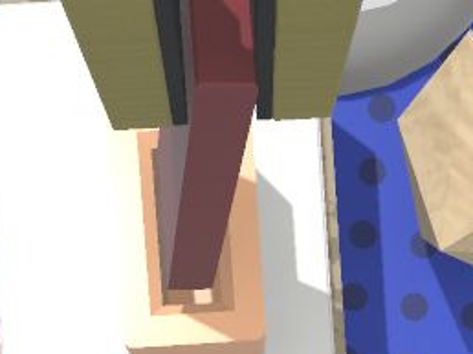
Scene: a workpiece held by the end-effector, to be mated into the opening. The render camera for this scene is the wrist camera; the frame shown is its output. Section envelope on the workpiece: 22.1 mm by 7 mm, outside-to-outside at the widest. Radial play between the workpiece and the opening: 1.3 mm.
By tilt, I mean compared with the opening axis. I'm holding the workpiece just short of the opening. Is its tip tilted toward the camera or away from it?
Toward the camera.
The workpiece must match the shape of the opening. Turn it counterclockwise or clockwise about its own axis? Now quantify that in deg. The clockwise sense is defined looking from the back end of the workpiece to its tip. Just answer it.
0°
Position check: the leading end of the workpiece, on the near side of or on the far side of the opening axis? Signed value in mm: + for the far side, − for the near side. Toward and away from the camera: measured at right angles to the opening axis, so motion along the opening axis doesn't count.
-1.1
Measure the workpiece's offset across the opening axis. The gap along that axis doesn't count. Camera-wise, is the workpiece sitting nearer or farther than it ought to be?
nearer
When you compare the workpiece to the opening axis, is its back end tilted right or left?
Right
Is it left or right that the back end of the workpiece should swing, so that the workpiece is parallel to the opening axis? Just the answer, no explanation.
Left
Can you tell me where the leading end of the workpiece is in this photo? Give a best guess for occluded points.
(184, 221)
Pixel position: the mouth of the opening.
(186, 221)
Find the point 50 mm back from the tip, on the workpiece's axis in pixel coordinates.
(214, 27)
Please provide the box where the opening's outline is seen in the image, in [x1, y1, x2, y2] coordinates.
[149, 139, 221, 302]
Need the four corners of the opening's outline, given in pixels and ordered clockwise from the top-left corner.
(149, 143), (210, 139), (221, 298), (161, 302)
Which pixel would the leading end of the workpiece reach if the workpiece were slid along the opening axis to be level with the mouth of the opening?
(185, 228)
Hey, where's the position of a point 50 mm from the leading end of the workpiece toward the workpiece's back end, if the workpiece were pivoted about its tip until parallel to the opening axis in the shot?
(160, 78)
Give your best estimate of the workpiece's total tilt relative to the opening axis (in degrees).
10°
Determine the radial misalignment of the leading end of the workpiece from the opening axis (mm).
1.1 mm
